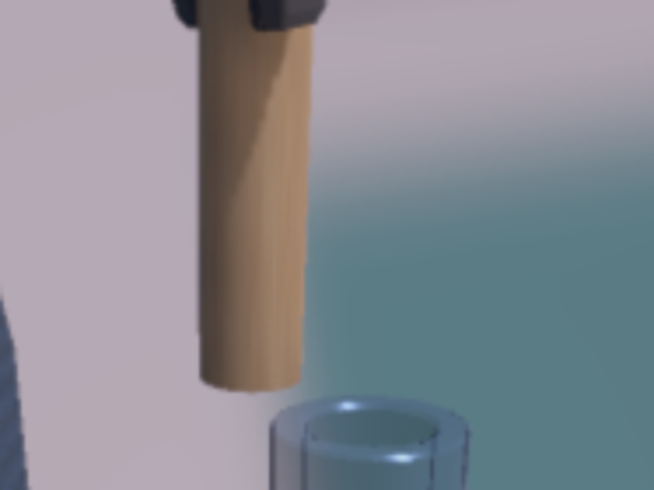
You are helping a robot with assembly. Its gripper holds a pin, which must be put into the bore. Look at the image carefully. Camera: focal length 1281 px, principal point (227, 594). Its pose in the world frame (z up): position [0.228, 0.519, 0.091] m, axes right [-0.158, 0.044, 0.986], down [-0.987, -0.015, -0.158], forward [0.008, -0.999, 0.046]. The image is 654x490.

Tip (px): (249, 376)
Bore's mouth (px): (369, 423)
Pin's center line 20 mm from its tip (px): (252, 197)
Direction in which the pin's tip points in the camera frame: [-0.01, 0.89, 0.46]
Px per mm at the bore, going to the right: 9.3
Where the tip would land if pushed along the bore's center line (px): (249, 394)
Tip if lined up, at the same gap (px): (370, 405)
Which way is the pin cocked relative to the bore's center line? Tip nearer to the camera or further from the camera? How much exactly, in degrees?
Further, 2°
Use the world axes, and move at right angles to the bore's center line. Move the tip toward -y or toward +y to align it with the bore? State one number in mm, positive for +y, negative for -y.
10.6
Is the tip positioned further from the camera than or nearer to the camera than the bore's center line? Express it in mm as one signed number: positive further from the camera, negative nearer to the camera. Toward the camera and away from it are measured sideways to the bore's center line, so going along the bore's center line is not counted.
10.3
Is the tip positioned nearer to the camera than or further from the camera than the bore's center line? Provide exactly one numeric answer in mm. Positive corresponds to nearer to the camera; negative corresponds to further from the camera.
-10.3
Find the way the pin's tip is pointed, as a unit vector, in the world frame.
[-0.87, -0.47, -0.13]
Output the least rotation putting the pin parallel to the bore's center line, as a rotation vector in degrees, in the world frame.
[0, 1, -2]
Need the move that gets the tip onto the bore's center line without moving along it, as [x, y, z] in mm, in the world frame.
[-6.8, 10.6, 11.4]
